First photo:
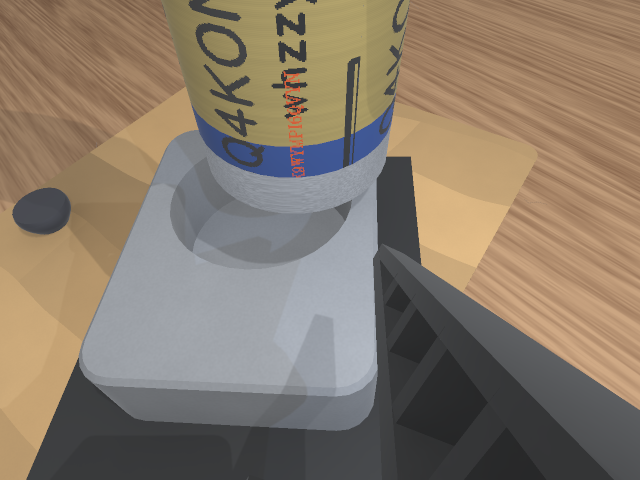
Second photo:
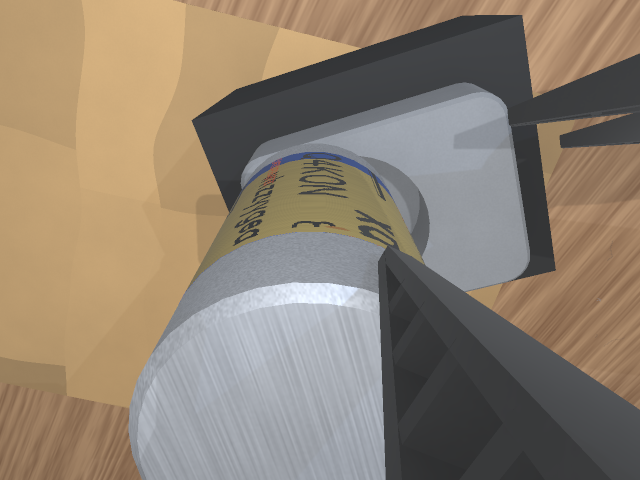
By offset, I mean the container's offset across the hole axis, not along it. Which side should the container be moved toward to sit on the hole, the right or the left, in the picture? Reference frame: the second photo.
right

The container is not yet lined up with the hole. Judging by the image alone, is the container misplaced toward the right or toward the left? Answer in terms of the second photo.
Toward the left

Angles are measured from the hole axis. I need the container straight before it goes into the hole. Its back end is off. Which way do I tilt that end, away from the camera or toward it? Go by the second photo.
Away from the camera.

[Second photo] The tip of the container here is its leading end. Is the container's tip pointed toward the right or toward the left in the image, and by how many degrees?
Toward the left, 2.1°

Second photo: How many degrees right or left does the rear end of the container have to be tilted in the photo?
2.1° left.

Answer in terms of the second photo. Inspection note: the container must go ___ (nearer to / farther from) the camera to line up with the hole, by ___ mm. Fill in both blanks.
Farther from, 7.7 mm

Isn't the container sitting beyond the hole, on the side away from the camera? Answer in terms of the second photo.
No
